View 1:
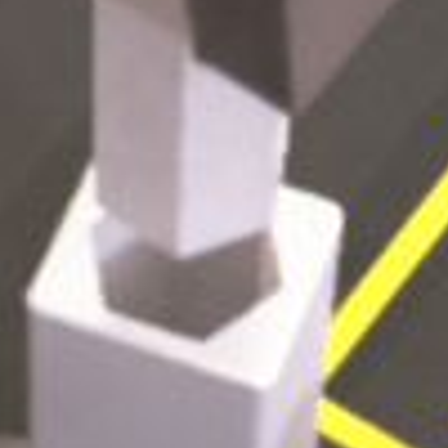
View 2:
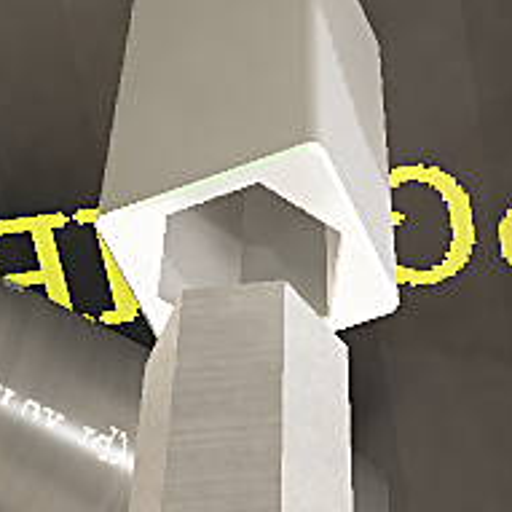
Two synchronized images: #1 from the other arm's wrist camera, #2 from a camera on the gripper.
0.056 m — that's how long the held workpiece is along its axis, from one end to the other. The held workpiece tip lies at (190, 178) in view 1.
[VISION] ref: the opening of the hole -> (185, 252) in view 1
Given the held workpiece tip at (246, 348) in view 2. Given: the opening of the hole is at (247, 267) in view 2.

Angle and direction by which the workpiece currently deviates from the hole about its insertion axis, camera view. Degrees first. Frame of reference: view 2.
16° clockwise
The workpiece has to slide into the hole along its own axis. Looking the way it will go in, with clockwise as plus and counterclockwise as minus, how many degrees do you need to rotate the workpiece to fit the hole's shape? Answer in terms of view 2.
-16°
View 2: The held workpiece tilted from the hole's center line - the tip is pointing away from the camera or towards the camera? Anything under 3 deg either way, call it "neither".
neither
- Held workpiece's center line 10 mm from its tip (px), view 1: (193, 91)
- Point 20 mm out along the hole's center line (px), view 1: (192, 82)
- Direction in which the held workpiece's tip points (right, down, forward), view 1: [-0.01, 0.55, 0.83]
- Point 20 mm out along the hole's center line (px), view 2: (239, 462)
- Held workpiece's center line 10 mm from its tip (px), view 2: (241, 452)
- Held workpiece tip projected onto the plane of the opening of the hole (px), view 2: (249, 267)
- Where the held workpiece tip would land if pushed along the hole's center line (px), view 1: (186, 253)
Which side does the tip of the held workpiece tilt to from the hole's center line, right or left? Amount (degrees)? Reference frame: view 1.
0 deg
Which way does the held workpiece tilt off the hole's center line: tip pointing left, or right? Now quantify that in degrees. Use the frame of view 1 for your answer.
0 deg
